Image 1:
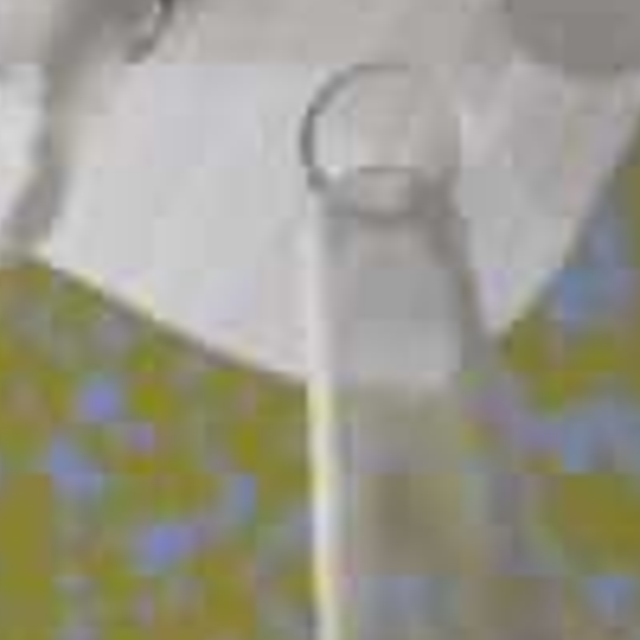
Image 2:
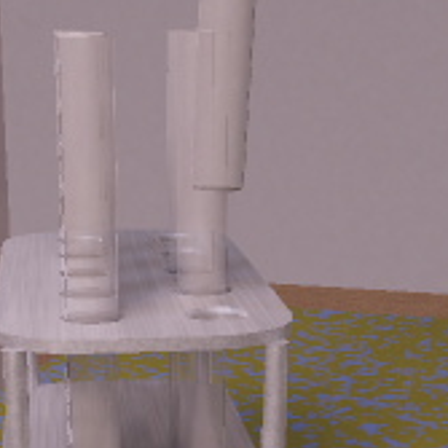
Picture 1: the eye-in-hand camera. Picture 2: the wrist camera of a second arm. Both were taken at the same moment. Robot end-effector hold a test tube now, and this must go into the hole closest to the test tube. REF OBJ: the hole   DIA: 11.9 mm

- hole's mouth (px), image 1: (388, 146)
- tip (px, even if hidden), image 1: (383, 239)
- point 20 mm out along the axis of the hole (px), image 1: (386, 216)
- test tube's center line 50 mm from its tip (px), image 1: (426, 530)
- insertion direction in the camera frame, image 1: [0.05, -0.17, 0.98]
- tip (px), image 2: (216, 188)
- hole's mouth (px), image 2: (216, 313)
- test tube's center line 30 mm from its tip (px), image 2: (225, 33)
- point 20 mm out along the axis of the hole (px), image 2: (216, 218)
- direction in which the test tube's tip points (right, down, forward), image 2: [-0.04, 0.94, 0.35]
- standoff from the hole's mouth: 26.1 mm
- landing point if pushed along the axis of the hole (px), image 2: (215, 313)
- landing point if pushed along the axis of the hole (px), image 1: (387, 146)

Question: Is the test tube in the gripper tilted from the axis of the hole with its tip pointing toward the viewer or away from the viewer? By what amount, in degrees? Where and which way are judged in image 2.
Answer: toward, 1°

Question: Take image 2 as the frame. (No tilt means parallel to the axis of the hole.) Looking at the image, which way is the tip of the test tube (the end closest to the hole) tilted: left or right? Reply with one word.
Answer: left
